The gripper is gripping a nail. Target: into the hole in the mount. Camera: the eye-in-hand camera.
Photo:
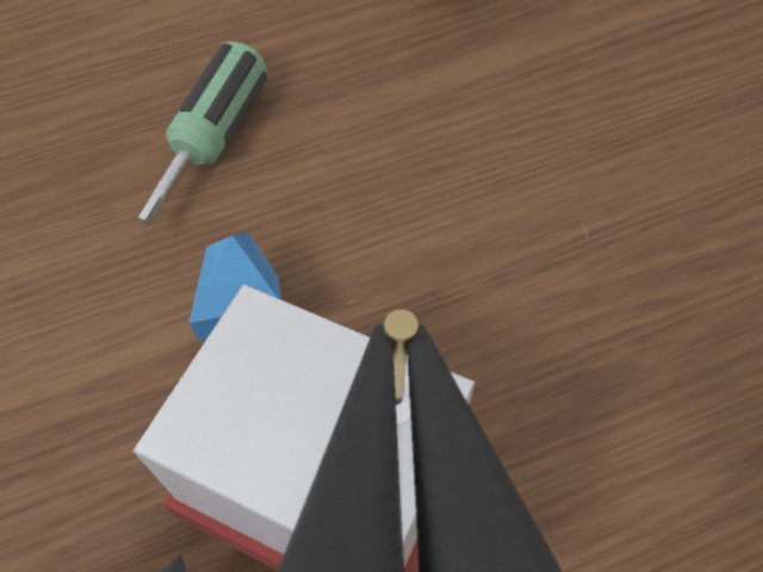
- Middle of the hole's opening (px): [395, 397]
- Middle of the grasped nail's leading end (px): [397, 398]
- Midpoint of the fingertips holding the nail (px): [399, 335]
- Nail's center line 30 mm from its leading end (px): [400, 336]
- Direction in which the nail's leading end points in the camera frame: [0.00, 0.52, 0.86]
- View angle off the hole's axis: 22°
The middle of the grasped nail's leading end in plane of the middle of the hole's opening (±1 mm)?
Yes
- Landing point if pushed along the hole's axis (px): [397, 398]
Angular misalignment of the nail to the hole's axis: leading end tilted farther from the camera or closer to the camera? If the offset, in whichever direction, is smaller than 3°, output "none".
none
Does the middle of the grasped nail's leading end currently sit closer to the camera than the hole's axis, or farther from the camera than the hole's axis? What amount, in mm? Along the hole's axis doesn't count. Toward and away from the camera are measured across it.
Closer, 0.2 mm
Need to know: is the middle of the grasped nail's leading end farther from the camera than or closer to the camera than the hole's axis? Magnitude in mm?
Closer, 0.2 mm
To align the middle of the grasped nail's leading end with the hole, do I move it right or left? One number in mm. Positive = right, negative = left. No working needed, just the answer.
-0.5
